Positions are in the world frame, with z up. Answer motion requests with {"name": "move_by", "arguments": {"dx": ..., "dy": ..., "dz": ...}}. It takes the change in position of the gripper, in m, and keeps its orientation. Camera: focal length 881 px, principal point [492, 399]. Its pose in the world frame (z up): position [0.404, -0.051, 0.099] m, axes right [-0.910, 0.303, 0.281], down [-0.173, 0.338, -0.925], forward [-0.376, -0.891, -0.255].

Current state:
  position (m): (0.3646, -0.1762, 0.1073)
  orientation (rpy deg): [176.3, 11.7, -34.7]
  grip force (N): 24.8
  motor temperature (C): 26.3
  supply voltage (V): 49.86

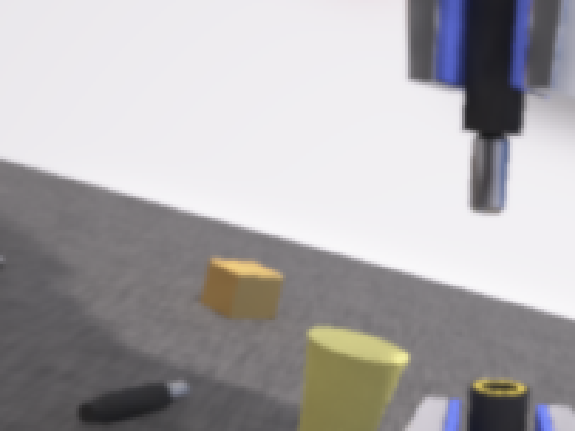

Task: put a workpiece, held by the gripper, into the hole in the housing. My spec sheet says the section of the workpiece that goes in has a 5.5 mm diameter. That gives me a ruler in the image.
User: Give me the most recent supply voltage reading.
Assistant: 49.86 V
